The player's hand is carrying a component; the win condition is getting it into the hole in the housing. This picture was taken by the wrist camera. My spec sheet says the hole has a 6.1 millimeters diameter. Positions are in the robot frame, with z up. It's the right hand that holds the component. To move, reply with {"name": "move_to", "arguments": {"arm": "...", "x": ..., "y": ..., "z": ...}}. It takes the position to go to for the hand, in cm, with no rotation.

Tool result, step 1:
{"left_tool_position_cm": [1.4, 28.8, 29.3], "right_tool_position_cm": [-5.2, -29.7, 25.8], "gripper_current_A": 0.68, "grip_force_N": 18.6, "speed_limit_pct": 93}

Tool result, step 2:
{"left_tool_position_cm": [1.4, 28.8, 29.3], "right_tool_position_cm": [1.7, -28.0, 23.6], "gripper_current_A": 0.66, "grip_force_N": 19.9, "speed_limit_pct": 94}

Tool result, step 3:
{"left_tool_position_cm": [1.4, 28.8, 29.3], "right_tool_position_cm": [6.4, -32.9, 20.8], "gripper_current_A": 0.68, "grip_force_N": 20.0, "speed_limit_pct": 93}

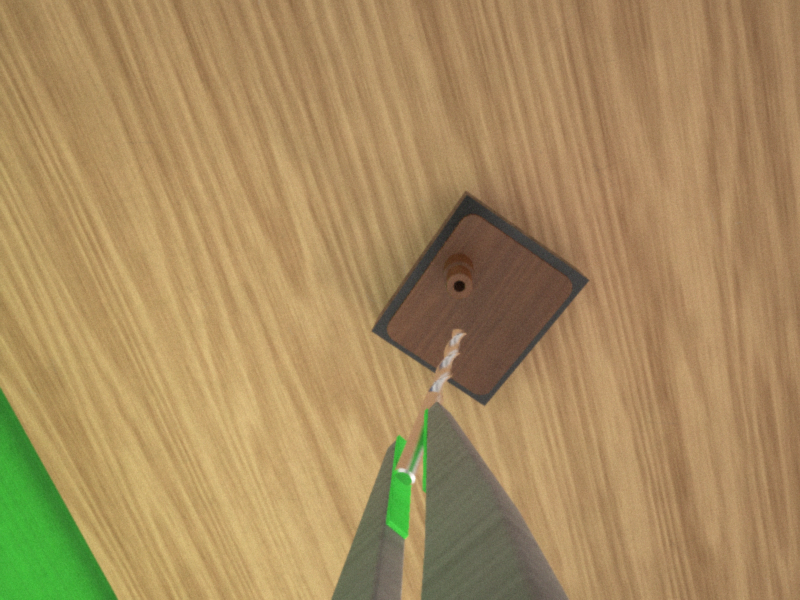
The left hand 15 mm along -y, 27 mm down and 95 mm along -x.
{"name": "move_to", "arguments": {"arm": "left", "x": -8.1, "y": 27.3, "z": 26.6}}
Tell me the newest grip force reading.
20.0 N
